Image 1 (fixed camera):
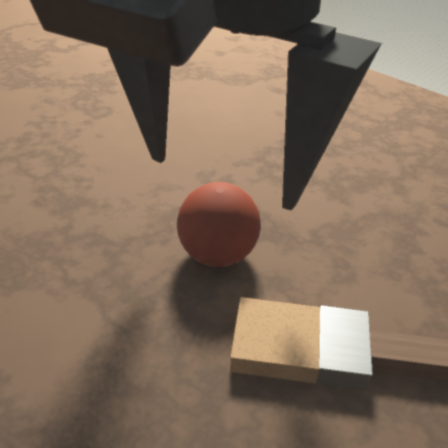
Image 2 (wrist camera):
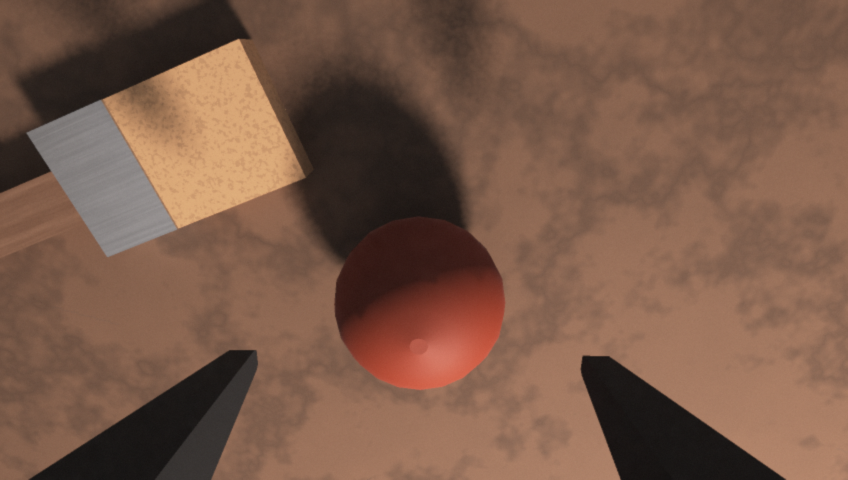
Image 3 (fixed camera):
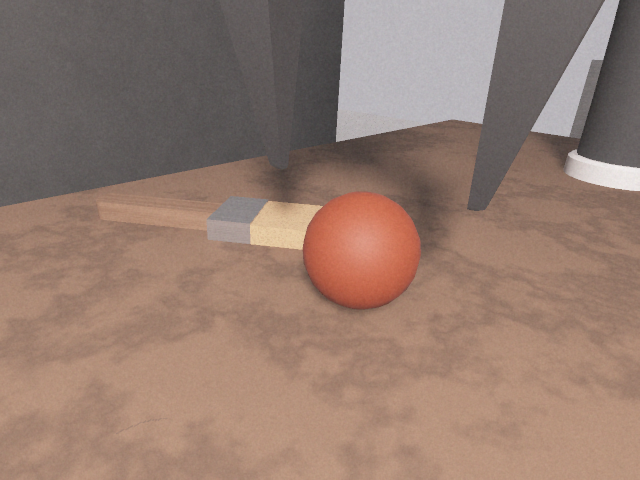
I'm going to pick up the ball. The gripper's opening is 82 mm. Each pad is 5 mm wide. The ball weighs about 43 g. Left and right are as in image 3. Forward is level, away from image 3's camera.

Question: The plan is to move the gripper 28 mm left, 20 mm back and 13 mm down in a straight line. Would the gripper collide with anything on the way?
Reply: No
